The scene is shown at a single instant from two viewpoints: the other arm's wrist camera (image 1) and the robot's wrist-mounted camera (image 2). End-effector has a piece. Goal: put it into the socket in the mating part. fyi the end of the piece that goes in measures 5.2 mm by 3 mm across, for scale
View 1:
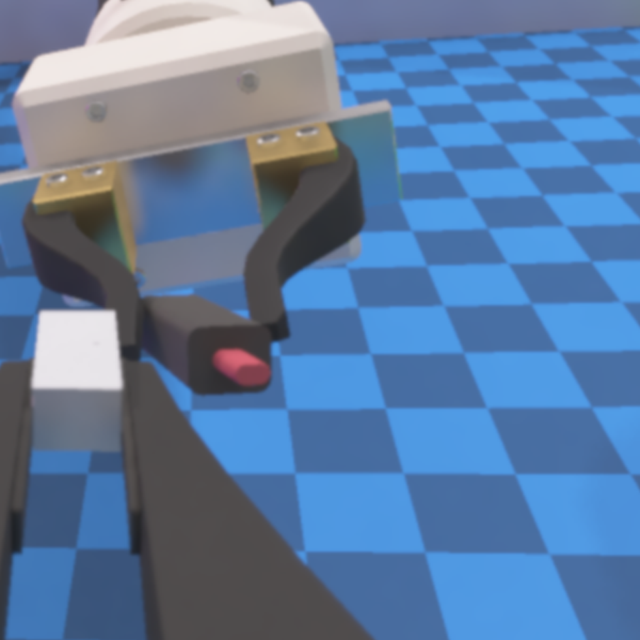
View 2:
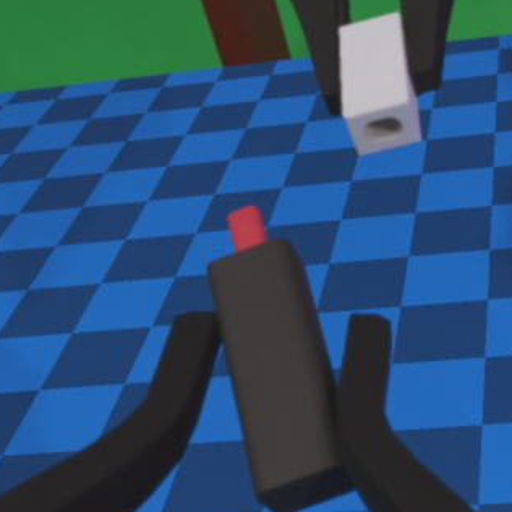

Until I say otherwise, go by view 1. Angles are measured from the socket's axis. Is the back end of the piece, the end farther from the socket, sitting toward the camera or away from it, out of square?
Away from it
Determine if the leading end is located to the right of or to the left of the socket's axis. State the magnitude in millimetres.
22 mm right
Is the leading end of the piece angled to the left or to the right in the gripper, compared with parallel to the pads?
right
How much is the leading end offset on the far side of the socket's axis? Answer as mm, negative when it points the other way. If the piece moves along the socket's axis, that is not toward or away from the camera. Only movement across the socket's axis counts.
12
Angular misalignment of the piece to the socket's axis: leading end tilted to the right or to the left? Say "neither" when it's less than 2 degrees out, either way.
right
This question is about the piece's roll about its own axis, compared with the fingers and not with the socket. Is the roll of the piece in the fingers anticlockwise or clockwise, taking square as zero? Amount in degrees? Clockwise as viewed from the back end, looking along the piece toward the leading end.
10 degrees anticlockwise
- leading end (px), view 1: (252, 374)
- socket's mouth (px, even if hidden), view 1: (77, 337)
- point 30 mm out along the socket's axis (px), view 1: (77, 267)
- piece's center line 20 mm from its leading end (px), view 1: (212, 348)
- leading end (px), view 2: (243, 214)
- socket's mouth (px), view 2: (383, 129)
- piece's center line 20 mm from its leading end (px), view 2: (269, 320)
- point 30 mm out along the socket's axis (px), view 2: (394, 272)
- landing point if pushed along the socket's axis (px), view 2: (244, 202)
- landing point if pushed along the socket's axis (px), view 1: (256, 383)
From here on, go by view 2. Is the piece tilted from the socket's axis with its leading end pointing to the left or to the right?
left
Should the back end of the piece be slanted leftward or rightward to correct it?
It should be slanted leftward.
